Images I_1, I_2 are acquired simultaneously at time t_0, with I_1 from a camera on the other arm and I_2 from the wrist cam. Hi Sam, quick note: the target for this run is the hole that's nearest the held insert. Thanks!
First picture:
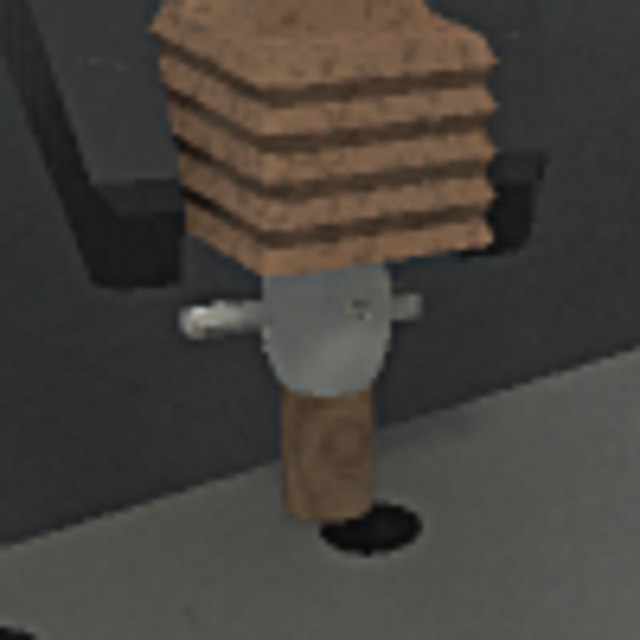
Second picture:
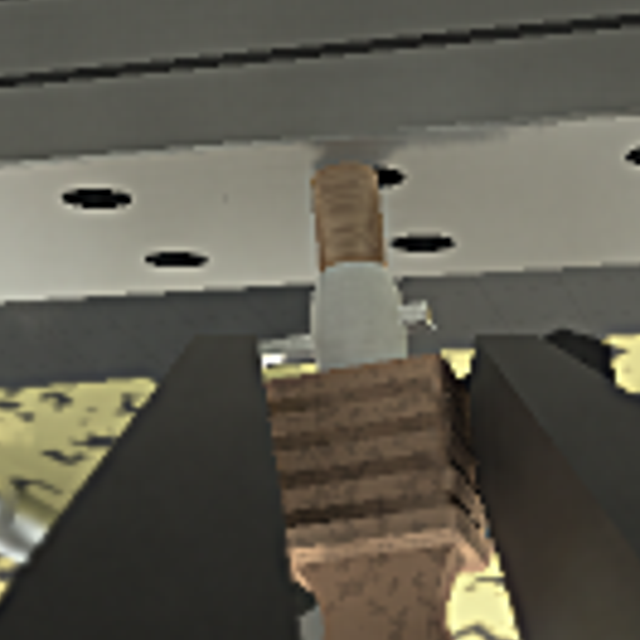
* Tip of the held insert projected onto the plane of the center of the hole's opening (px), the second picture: (344, 168)
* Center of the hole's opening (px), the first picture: (371, 528)
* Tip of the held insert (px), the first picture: (328, 505)
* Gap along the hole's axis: 0.7 mm
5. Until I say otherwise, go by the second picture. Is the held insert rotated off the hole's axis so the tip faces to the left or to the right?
Left
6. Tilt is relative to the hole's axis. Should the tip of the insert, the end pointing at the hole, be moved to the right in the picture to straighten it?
Yes
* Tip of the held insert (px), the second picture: (344, 176)
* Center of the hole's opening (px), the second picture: (368, 177)
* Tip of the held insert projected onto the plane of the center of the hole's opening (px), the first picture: (328, 514)
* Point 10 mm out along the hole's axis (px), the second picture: (369, 284)
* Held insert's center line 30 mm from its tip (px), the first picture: (325, 94)
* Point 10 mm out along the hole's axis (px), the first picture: (364, 406)
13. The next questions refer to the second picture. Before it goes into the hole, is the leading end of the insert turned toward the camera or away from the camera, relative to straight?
away
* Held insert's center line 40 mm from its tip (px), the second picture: (386, 624)
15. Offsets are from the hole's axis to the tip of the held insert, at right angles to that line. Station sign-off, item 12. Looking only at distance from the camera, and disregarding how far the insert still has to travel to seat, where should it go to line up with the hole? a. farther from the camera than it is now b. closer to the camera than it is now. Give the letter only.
a
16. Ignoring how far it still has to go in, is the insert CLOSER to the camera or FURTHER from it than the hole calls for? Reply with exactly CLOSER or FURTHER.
CLOSER
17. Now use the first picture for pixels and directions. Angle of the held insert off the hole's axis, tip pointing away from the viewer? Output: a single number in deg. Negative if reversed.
-9
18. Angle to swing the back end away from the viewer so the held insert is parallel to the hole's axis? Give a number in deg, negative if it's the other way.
-9
